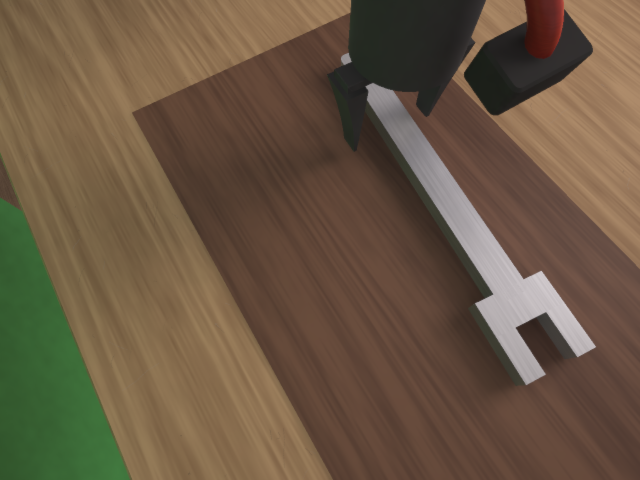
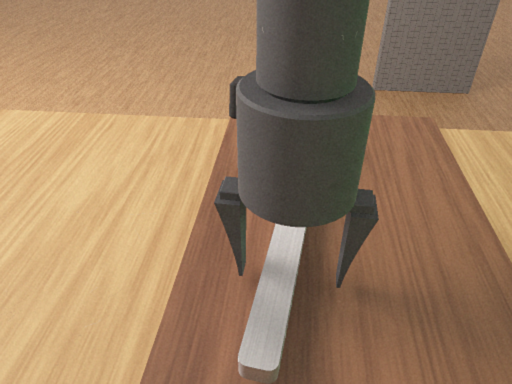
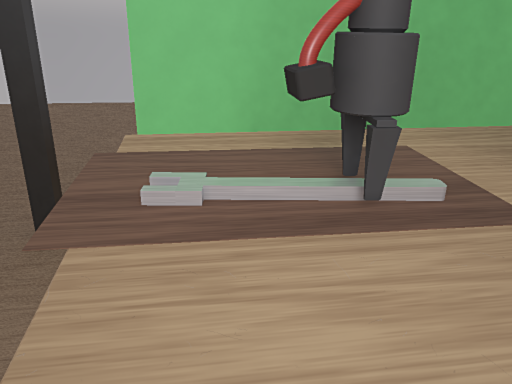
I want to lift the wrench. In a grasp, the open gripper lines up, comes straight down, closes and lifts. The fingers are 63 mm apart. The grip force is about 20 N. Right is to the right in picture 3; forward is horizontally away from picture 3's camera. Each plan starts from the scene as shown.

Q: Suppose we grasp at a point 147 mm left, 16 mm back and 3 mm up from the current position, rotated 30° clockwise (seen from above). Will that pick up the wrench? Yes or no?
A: No

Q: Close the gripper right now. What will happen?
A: It swings in the fingers, since they grip too far from its center of mass.

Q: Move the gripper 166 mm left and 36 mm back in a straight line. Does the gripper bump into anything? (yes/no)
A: yes

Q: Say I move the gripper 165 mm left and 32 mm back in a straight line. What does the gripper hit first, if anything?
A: The wrench

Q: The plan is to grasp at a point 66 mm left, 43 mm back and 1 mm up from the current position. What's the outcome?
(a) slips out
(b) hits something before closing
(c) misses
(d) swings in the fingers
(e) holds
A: b

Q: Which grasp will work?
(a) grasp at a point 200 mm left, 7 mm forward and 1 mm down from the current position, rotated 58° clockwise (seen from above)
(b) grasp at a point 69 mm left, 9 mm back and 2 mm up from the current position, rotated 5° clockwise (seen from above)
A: (b)

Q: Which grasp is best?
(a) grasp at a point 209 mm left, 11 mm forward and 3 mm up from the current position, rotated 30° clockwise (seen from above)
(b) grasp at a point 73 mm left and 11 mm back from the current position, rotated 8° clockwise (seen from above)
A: (b)

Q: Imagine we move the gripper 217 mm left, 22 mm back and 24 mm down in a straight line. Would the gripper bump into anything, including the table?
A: Yes

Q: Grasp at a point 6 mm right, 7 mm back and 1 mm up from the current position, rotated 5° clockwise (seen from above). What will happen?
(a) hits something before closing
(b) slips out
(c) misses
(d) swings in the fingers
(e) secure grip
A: d

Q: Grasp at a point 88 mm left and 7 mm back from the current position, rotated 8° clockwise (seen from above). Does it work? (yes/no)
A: yes

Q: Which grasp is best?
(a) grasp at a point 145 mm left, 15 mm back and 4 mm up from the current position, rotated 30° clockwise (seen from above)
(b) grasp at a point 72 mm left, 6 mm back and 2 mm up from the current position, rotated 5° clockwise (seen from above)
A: (b)
